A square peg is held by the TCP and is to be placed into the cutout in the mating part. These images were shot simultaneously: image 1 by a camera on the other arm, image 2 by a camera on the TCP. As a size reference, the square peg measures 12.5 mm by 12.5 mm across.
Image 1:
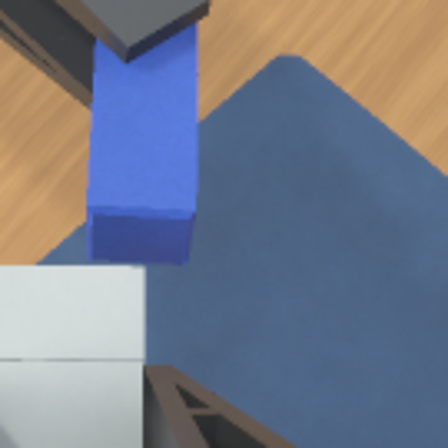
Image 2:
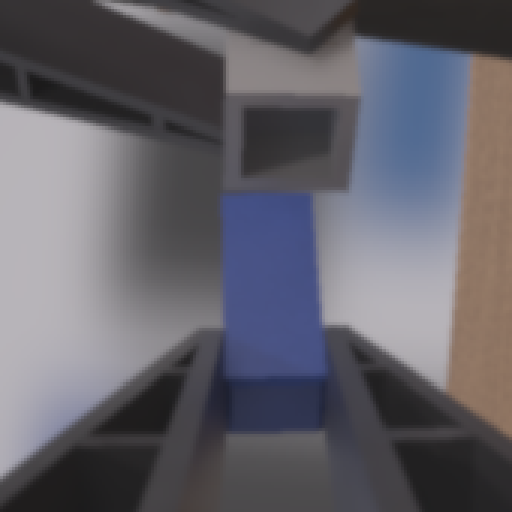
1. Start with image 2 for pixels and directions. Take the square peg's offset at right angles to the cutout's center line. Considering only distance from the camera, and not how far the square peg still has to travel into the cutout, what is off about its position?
It is too far from the camera
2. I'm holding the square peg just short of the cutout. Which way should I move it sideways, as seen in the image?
Right.
